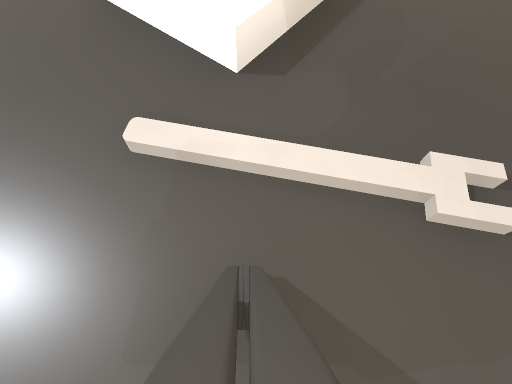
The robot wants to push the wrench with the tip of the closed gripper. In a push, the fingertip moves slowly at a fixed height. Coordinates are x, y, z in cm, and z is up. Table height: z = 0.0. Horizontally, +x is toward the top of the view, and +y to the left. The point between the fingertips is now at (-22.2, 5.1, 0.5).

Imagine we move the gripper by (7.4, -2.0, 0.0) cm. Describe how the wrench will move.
It slides, and turns clockwise by about 15° (seen from above).
